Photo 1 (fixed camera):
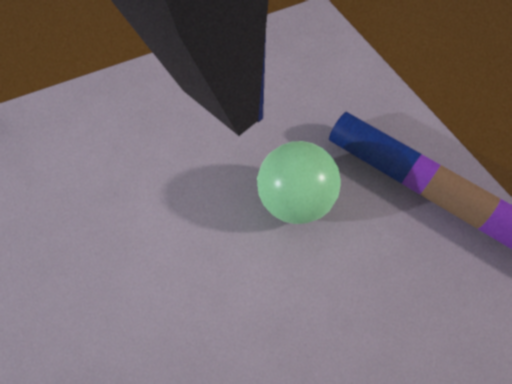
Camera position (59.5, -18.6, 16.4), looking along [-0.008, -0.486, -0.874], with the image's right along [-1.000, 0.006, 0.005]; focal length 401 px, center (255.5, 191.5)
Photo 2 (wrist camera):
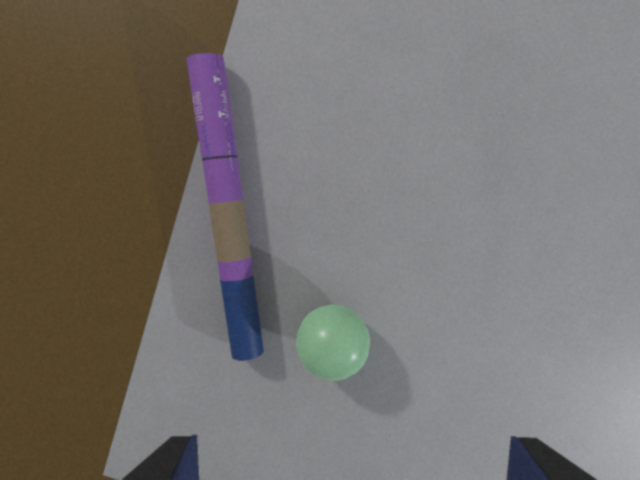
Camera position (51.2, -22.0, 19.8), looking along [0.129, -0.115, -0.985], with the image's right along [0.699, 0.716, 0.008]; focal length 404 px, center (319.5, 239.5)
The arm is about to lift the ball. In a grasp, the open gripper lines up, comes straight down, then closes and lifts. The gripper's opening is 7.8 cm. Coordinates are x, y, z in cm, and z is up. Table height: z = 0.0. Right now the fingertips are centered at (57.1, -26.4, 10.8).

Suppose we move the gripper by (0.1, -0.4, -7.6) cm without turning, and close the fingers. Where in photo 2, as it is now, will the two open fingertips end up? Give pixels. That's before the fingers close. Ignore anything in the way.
(242, 344) and (420, 345)

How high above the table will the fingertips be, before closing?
3.2 cm

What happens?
It slips out of the fingers as they lift.

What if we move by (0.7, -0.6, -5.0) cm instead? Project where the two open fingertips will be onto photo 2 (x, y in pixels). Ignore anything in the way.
(239, 389) and (446, 390)

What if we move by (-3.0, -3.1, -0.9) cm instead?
(48, 437) and (333, 438)

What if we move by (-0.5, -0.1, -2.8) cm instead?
(210, 391) and (454, 392)
